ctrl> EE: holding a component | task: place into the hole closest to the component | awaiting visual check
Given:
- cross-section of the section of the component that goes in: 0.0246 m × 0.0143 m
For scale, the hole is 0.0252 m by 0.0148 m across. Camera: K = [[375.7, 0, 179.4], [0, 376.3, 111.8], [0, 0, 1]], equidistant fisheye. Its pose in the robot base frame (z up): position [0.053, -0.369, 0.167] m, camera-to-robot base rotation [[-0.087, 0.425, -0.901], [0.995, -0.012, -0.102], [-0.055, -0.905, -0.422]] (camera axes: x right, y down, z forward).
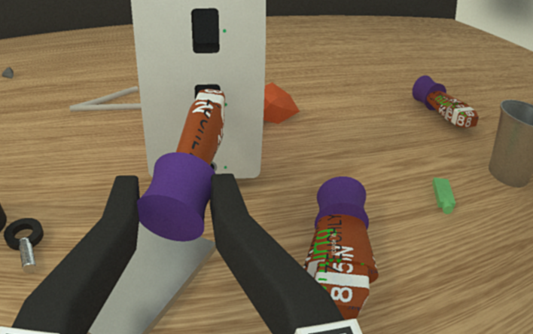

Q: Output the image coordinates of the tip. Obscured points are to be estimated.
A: [214, 102]
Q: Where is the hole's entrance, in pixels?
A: [207, 104]
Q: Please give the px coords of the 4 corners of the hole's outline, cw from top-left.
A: [194, 84], [220, 84], [220, 123], [195, 124]
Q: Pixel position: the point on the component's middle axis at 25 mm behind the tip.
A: [203, 130]
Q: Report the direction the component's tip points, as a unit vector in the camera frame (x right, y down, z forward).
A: [0.29, -0.59, 0.75]
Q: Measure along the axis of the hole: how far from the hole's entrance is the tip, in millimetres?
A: 5.9 mm
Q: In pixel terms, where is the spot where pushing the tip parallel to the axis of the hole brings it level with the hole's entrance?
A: [214, 98]
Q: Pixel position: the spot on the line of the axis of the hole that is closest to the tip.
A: [207, 108]
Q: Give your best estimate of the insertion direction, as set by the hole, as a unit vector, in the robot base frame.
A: [-1.00, 0.00, 0.00]
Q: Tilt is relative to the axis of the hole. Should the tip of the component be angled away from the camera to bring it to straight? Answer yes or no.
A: yes
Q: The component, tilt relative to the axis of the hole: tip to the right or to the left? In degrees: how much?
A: Right, 12°
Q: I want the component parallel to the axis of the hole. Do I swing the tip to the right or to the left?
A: Left
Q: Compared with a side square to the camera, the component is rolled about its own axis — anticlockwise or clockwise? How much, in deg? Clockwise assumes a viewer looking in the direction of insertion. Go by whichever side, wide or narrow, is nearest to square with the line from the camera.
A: Anticlockwise, 16°
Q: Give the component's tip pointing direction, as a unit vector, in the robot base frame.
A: [-0.96, 0.22, 0.20]
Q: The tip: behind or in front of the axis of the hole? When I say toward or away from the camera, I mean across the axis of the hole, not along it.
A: In front
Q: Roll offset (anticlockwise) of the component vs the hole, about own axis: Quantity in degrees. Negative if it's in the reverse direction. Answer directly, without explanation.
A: -3
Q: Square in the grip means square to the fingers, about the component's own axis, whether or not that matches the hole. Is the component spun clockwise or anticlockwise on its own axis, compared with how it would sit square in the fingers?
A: Anticlockwise
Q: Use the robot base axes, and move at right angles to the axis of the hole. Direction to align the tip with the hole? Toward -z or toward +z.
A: -z
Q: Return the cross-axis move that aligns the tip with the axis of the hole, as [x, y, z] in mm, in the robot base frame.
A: [0.0, -3.9, -3.7]
